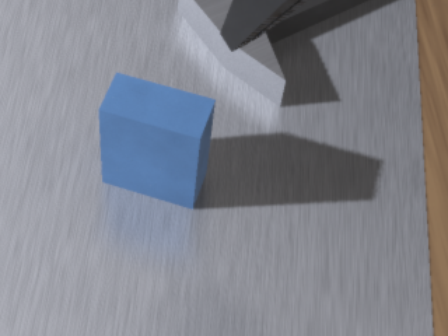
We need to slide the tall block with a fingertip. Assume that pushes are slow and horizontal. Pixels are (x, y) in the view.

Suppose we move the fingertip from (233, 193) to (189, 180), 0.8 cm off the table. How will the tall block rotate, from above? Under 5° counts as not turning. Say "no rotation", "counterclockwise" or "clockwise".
no rotation
